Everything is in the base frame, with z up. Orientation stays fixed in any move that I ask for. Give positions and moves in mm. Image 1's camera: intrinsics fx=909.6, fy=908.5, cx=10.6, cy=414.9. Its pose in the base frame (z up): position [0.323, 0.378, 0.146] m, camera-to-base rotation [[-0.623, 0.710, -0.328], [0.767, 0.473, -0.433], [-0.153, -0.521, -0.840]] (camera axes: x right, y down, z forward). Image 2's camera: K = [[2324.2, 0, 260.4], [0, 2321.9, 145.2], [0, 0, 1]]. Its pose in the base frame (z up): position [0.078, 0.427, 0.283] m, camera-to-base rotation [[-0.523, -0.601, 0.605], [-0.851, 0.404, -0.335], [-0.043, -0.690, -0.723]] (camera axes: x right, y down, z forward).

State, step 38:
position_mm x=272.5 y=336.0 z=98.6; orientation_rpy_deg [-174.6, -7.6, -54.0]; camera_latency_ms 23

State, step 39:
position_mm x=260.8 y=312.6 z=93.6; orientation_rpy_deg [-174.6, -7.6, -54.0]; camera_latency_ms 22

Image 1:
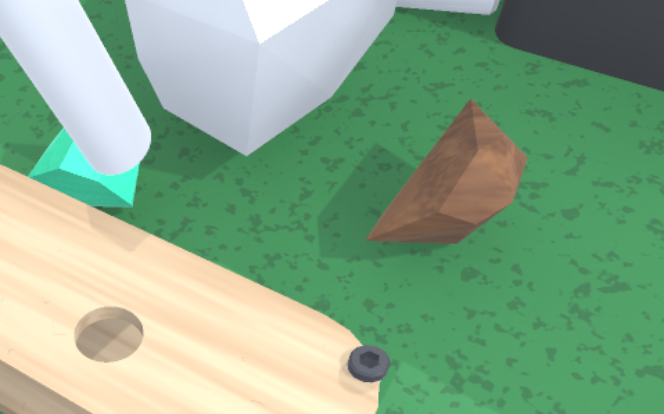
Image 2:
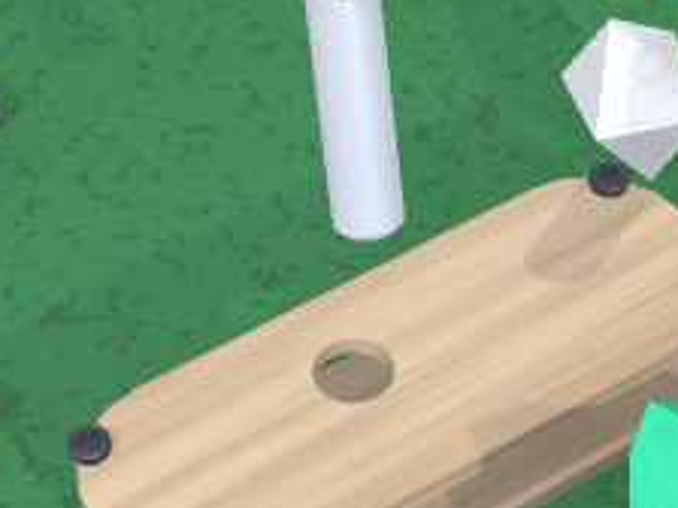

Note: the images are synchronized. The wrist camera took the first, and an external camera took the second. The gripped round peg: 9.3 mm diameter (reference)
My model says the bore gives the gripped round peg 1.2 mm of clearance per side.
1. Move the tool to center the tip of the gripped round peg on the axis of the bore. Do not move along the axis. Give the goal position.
x=266.7 y=311.9 z=93.6
